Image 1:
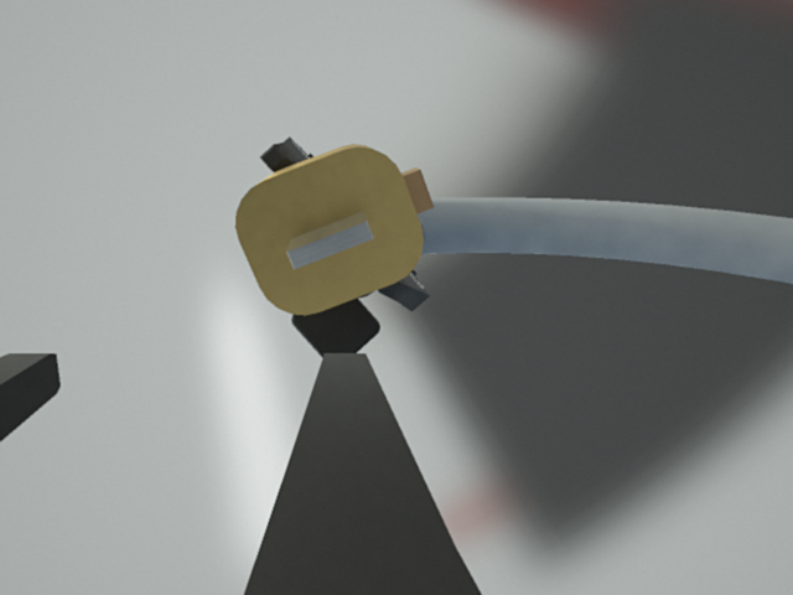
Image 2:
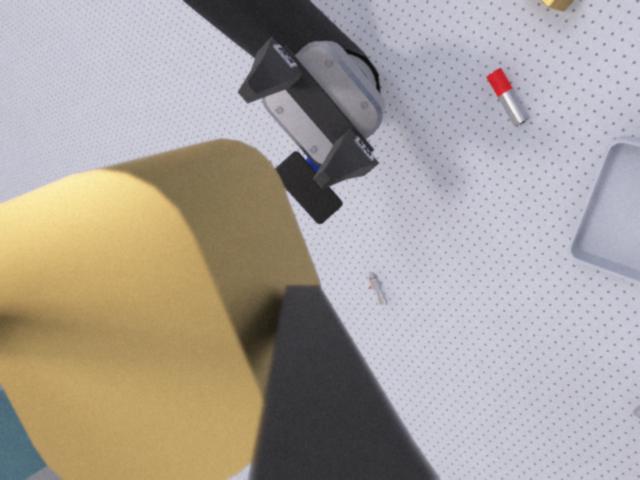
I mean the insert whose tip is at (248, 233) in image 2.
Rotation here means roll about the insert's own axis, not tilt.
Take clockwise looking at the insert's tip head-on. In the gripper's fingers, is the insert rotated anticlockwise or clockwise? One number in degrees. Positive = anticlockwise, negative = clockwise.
-21

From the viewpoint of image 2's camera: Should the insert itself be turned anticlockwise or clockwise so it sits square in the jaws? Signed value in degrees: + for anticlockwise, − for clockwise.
-21
